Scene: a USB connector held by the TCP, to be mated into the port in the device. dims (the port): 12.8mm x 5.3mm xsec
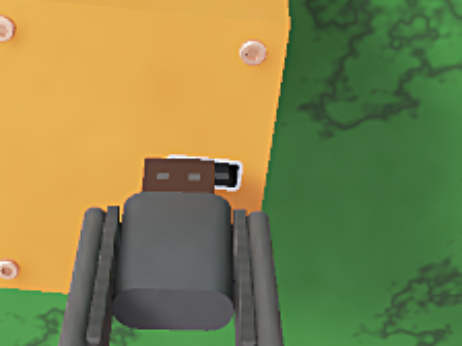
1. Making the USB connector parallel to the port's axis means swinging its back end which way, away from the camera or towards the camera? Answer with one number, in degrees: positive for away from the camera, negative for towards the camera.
-1
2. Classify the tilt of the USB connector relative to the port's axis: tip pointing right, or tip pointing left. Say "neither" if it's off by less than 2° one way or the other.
neither
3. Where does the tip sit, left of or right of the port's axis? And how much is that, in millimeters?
left, 4 mm
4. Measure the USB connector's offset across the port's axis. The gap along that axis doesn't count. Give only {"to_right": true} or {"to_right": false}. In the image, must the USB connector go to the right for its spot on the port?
{"to_right": true}
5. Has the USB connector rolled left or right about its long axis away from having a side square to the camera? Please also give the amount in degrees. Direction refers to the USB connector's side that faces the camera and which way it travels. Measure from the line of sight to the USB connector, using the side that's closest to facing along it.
left, 1°
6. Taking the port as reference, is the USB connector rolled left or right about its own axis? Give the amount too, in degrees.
left, 4°
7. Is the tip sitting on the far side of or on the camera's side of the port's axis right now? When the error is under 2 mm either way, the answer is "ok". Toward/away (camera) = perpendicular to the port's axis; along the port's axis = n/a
camera's side
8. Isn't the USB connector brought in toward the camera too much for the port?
Yes
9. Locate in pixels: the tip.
[179, 168]
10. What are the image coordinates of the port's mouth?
[203, 172]
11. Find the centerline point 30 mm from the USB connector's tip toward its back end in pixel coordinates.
[174, 285]
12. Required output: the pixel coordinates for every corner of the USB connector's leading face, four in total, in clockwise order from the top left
[144, 156], [214, 158], [213, 180], [144, 178]
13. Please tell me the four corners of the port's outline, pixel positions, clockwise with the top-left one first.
[169, 157], [239, 164], [236, 187], [167, 181]
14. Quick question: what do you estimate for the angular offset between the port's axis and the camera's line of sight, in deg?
34°
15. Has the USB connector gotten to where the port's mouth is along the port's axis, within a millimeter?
no
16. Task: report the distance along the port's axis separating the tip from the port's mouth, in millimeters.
8 mm
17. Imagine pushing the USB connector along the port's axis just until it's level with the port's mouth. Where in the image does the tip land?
[181, 144]
